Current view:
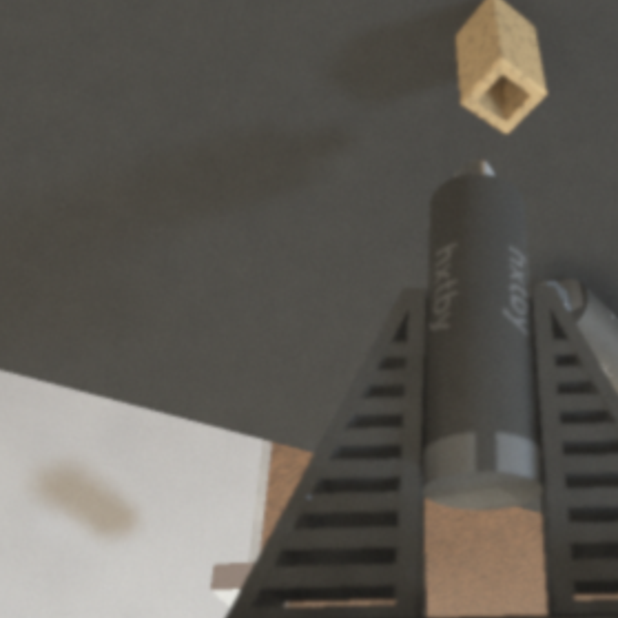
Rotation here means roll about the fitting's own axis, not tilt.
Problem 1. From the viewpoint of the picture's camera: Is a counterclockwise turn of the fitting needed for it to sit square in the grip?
No
